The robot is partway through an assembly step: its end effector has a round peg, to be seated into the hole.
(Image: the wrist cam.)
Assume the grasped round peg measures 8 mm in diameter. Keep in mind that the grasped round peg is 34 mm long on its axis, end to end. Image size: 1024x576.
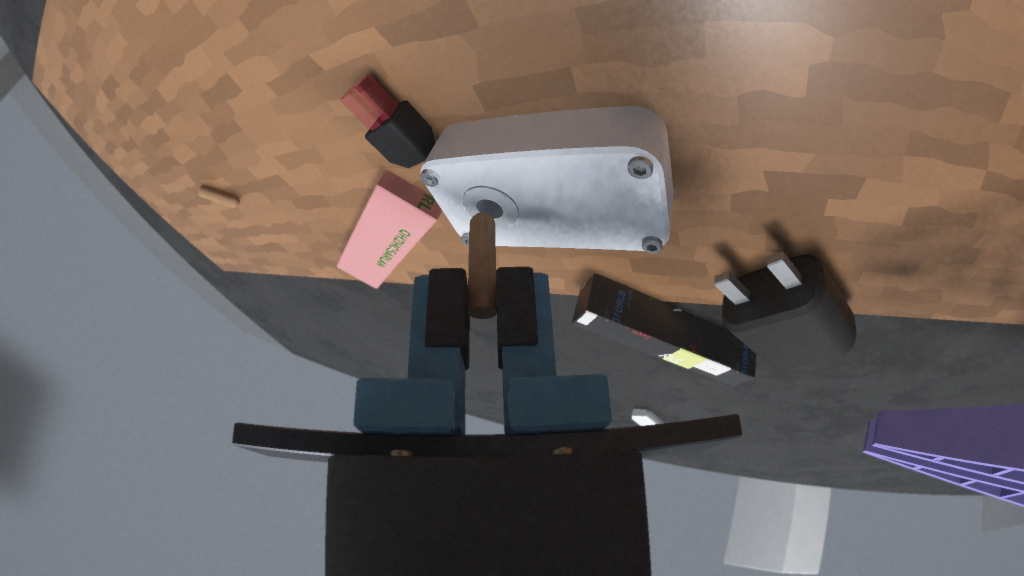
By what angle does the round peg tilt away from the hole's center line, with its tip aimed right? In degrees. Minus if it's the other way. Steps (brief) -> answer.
Tip at (482, 215)
30 mm back along its center line: (482, 301)
If it were straight, that would be at (447, 297)
The difference has a component of 33.3 px right
At about 3.61 px/mm, that's 33.3 / 3.61 = 9.2 mm
Its rear end leans asin(9.2 / 30) = 18° that way, so its tip points left
=> -18

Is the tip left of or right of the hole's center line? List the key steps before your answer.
Tip at (482, 215), hole at (489, 209)
Gap along the axis ≈ 3.3 mm
Pushed straight in, it lands at (485, 207)
Its miss has a component of 4.3 px left
Scale that way ≈ 3.16 px/mm
Offset = 4.3 / 3.16 = 1.4 mm
=> left
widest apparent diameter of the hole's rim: 28 px
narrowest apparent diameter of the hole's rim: 17 px
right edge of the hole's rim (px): (502, 214)
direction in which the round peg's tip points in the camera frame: [-0.03, -0.88, 0.48]
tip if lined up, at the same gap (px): (486, 216)
